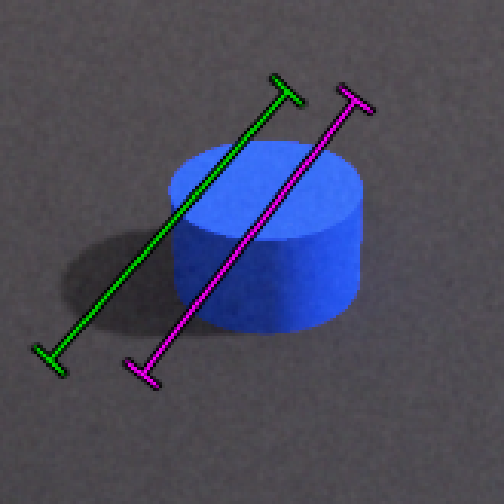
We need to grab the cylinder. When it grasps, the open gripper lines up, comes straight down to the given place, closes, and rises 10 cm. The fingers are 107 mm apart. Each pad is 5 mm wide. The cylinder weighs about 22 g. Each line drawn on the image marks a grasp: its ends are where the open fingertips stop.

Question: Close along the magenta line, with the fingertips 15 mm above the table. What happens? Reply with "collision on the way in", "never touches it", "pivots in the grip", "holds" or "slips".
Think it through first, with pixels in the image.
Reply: Open fingertips: (142, 374) and (356, 99)
Way in: clear.
The fingers overlap it by 7 mm from their tips.
Width at the pads: 37 mm
Once gripped, the pads press on it head-on.
Weight: about 22 g
Center of mass: (267, 233), 1 mm horizontally from the middle of where it's gripped
The pads can hold that.
Answer: holds
